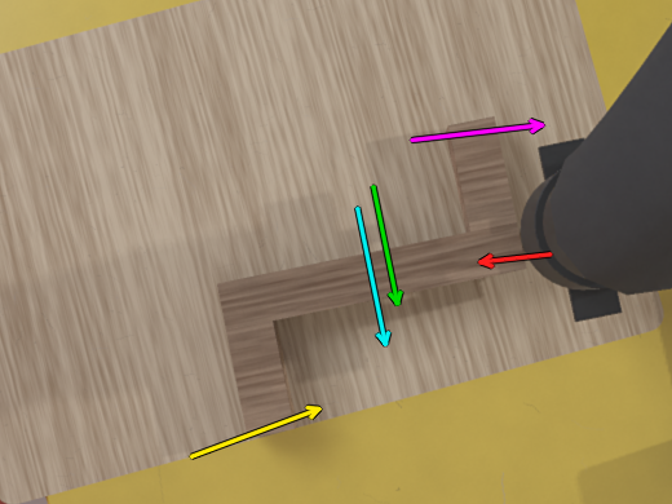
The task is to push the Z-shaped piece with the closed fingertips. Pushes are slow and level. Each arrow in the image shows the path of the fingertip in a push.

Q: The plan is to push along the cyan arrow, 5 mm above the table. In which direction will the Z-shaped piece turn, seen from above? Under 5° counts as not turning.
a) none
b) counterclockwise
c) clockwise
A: a
